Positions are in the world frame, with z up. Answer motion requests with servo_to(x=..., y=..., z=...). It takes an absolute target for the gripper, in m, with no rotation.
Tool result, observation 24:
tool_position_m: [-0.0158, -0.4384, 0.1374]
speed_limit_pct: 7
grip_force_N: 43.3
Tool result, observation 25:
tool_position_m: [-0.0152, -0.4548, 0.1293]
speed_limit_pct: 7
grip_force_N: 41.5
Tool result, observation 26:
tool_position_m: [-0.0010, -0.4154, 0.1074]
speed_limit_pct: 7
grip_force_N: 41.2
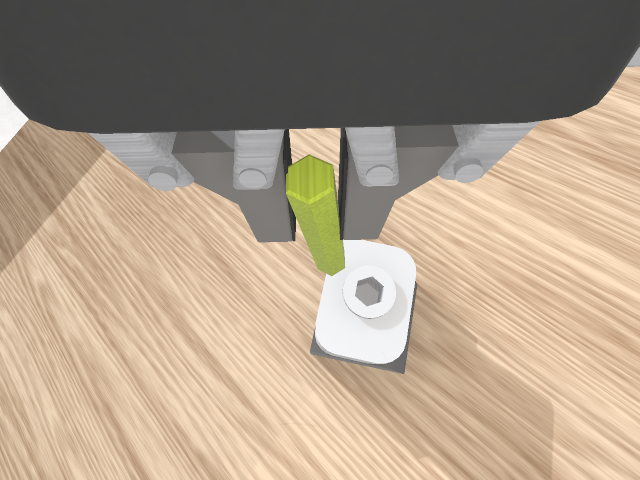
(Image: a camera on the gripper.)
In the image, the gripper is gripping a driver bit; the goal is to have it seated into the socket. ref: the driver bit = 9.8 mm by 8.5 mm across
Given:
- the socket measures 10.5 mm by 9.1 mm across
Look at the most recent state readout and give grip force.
41.2 N

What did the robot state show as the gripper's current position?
[-0.0010, -0.4154, 0.1074]

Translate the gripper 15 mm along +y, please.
servo_to(x=-0.0010, y=-0.4004, z=0.1074)

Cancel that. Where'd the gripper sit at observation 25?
[-0.0152, -0.4548, 0.1293]
